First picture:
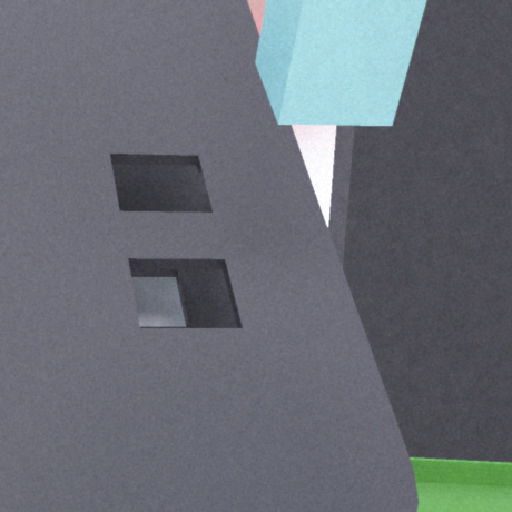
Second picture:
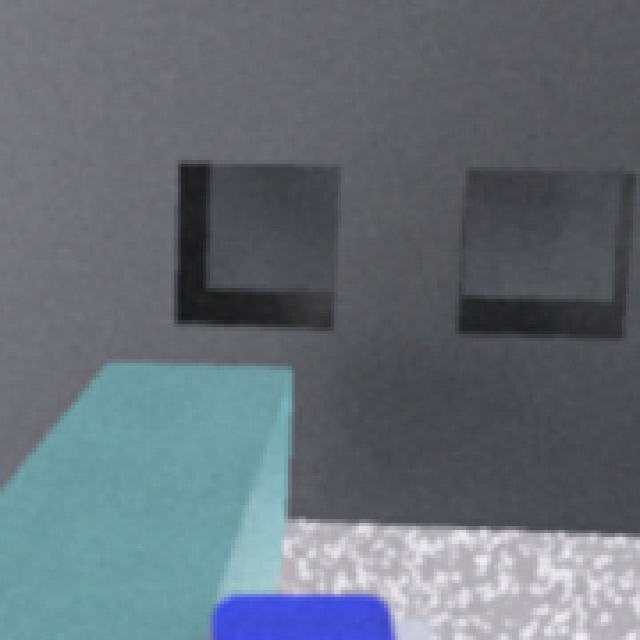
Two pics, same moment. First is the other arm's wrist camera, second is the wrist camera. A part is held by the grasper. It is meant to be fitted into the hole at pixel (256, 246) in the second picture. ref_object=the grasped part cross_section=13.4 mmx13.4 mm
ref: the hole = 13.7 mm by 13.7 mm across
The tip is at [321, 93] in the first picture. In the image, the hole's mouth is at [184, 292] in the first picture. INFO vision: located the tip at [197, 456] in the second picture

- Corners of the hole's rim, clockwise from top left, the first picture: [128, 258], [224, 259], [242, 328], [140, 328]
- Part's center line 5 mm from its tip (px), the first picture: [330, 55]
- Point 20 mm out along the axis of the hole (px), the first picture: [207, 173]
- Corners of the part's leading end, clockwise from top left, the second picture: [108, 362], [292, 367], [284, 549], [105, 541]
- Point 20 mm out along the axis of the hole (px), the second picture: [230, 275]
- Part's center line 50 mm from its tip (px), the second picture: [121, 617]
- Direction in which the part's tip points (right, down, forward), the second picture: [0.16, -0.29, 0.94]
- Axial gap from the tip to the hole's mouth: 32.6 mm
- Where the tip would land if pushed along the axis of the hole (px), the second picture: [242, 383]
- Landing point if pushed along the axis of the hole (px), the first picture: [268, 296]
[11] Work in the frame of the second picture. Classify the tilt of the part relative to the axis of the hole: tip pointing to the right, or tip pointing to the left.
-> Left
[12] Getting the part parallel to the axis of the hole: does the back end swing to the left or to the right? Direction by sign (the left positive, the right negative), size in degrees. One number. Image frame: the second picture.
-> 2.1
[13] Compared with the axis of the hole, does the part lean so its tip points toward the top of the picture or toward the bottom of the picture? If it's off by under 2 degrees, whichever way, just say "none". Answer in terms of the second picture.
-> none
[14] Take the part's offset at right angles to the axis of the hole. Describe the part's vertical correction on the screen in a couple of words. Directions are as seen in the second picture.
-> Move it up
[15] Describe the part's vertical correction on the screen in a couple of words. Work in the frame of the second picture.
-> Move it up
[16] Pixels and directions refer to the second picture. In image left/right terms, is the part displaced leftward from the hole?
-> Yes
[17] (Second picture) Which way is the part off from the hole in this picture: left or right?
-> left
